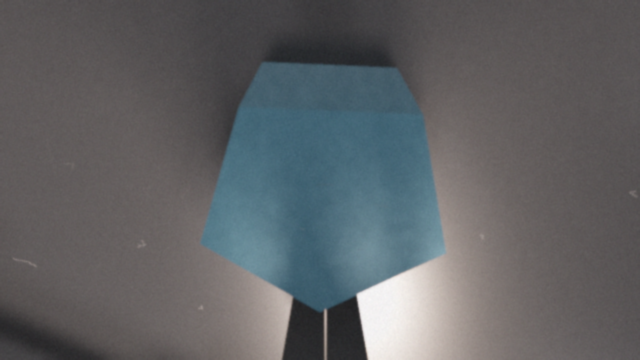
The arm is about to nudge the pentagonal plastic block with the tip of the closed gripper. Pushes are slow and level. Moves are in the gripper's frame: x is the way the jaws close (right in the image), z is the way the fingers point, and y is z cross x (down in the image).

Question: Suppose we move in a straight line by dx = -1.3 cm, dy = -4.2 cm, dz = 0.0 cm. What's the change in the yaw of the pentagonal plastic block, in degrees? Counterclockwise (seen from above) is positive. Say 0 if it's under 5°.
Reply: -26
